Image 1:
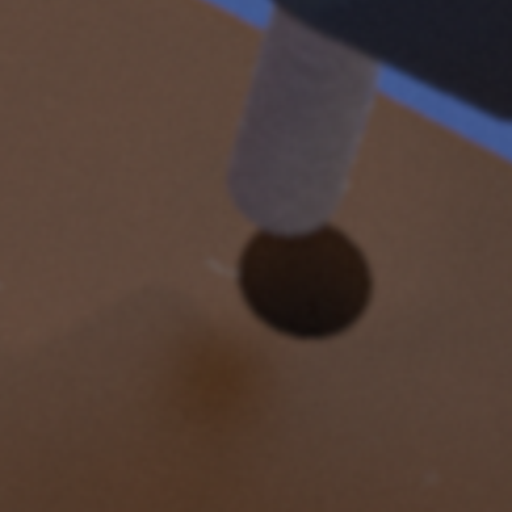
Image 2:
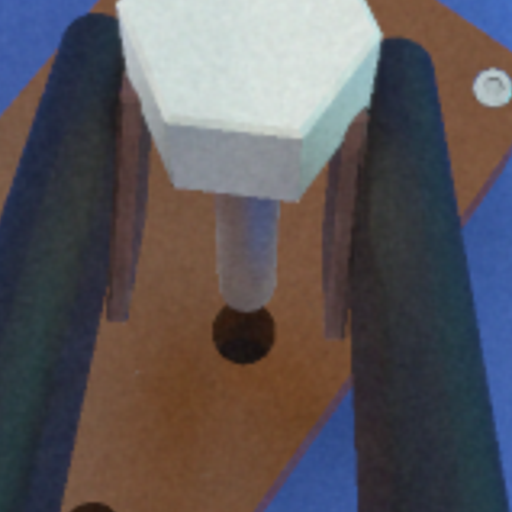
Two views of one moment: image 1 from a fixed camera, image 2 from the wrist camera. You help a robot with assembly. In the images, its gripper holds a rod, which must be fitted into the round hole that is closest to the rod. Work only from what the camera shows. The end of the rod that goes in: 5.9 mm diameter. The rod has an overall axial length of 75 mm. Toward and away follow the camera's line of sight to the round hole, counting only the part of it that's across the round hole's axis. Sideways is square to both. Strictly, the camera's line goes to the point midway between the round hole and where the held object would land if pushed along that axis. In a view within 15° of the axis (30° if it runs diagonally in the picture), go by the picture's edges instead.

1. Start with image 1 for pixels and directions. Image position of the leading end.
(284, 181)

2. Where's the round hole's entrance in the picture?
(304, 278)

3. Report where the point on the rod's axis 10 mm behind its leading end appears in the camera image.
(310, 95)

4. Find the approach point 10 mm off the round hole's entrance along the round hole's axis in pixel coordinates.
(334, 195)

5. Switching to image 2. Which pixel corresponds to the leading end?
(246, 283)

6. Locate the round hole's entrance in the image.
(244, 331)

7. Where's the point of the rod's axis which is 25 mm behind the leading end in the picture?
(247, 218)

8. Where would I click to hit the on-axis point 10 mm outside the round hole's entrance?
(245, 314)

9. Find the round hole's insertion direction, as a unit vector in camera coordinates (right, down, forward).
[-0.03, 0.44, 0.90]

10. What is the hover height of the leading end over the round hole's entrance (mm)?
11.9

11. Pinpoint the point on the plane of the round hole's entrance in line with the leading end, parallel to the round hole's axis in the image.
(245, 306)

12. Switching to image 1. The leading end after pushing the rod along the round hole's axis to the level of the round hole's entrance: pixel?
(251, 280)

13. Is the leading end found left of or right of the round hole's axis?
left

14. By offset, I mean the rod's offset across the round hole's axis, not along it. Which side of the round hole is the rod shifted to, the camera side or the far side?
The camera side, 1.2 mm.

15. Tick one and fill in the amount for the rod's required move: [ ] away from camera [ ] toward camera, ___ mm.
Away from camera, 1.2 mm

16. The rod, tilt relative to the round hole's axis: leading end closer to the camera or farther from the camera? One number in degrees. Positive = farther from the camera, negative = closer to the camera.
+1

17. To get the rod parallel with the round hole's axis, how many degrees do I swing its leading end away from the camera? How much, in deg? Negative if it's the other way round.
-1
